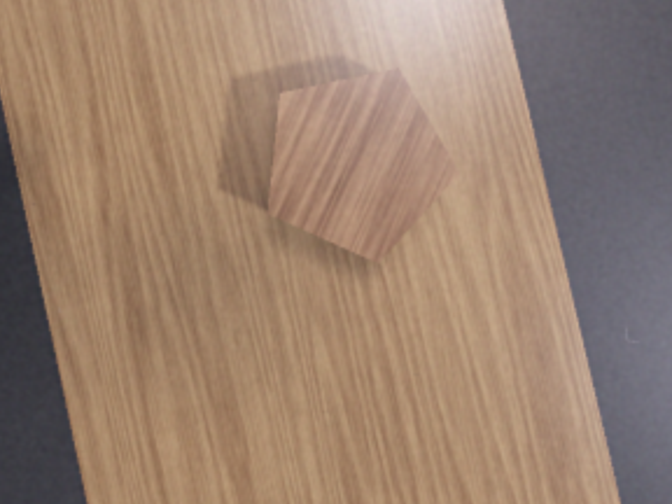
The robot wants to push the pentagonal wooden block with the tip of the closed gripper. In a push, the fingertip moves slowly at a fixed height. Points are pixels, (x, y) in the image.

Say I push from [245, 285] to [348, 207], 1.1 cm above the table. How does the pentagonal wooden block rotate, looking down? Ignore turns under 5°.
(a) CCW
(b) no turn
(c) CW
a
